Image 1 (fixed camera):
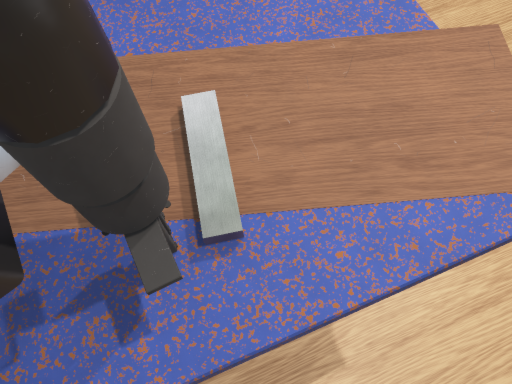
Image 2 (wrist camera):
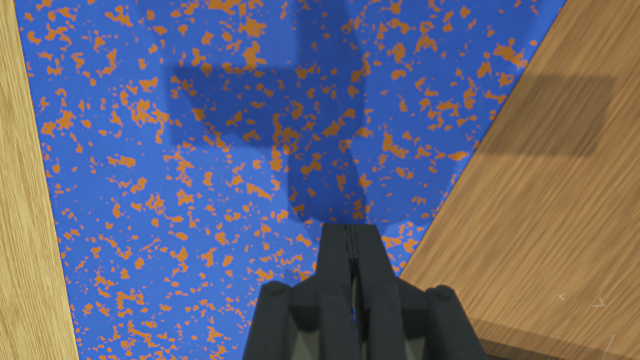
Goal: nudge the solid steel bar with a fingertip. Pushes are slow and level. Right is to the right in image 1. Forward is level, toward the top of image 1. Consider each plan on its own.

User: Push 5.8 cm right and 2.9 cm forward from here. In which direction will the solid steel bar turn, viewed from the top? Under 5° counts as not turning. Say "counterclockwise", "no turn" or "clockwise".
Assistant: counterclockwise

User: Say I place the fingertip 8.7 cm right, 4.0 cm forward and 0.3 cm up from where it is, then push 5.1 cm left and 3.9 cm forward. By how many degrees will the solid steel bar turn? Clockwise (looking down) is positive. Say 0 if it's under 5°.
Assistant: 14

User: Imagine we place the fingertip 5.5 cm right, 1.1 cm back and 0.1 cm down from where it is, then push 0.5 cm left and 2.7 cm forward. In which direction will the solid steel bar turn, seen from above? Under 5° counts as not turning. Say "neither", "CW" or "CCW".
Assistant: neither
